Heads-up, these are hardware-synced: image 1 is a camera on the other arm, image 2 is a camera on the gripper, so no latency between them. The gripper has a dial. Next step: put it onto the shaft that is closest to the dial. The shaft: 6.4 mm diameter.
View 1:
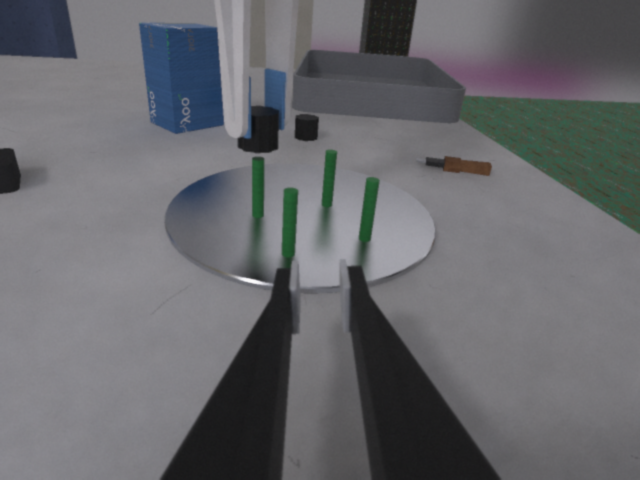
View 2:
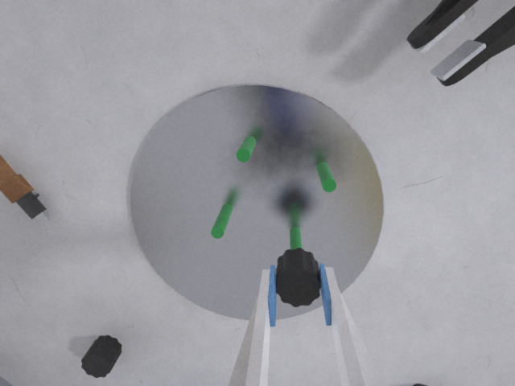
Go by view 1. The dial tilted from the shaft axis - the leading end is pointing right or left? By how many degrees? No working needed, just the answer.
0°
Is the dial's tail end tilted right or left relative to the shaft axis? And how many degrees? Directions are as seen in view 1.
0°
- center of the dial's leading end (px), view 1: (258, 146)
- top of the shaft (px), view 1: (258, 158)
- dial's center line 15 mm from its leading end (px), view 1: (258, 116)
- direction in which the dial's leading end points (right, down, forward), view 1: [-0.06, 0.87, 0.49]
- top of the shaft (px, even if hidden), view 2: (296, 259)
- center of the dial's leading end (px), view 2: (297, 266)
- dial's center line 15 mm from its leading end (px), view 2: (298, 284)
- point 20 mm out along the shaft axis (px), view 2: (298, 282)
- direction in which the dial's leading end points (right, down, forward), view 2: [0.07, -0.33, 0.94]
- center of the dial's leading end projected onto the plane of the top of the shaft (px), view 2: (296, 259)
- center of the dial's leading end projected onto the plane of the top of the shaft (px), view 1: (258, 158)
